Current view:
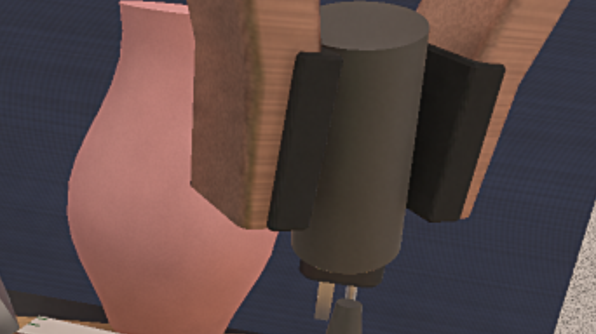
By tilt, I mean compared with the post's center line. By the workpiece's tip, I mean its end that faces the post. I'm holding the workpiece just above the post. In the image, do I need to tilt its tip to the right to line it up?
No
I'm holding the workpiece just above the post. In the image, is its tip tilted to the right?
Yes
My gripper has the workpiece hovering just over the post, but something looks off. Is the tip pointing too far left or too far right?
Too far right.
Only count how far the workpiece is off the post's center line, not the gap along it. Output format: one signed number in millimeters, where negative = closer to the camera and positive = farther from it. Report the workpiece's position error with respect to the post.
-2
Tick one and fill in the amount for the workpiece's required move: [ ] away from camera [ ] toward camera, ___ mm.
Away from camera, 2 mm
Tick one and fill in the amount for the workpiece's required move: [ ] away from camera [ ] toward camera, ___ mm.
Away from camera, 2 mm
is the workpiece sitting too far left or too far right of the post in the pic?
too far left
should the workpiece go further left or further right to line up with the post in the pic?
further right
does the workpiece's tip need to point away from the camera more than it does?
no
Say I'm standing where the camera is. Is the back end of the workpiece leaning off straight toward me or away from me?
Toward
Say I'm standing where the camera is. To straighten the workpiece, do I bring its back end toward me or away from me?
Away
